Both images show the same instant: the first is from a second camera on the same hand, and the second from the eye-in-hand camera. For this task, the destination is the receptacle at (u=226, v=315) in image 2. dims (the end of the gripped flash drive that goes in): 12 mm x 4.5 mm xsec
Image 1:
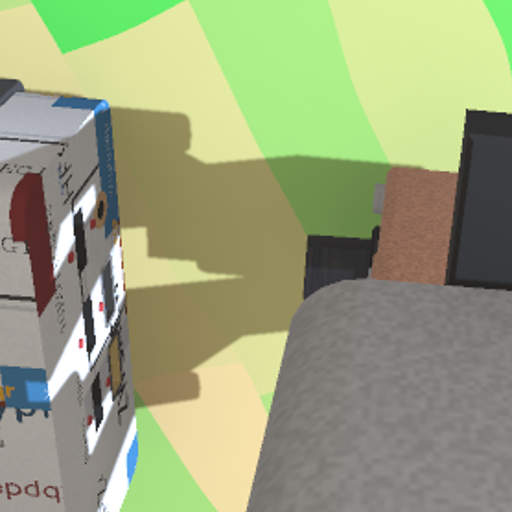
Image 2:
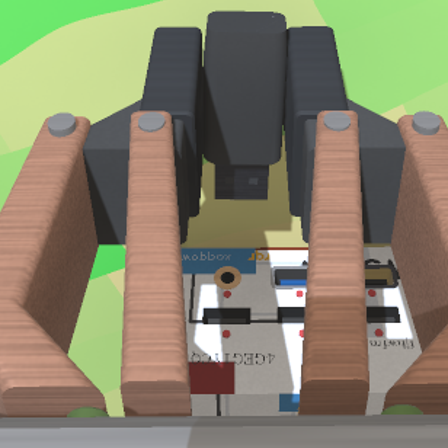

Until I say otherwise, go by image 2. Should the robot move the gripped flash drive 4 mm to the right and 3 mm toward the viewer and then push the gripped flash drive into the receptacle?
No. That move goes the wrong way. Tilt the gripped flash drive's back end 5 deg toward the viewer, pivoting on its tip. Move the gripped flash drive 4 mm to the left and 3 mm toward the viewer. Then slide it straight in.
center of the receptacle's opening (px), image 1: [80, 241]
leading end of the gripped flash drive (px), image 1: [305, 267]
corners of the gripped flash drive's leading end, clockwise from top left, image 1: [307, 233], [303, 286], [302, 300], [306, 246]
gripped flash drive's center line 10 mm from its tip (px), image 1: [358, 270]
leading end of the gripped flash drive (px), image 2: [240, 193]
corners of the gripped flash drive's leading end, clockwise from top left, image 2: [214, 186], [266, 187], [267, 201], [214, 200]
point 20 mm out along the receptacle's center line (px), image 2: [225, 263]
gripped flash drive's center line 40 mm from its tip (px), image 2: [246, 41]
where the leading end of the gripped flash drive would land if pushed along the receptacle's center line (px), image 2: [241, 303]
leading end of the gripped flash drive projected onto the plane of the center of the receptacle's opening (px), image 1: [88, 248]
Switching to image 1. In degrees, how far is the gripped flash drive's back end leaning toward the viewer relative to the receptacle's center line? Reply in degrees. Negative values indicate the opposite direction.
-5
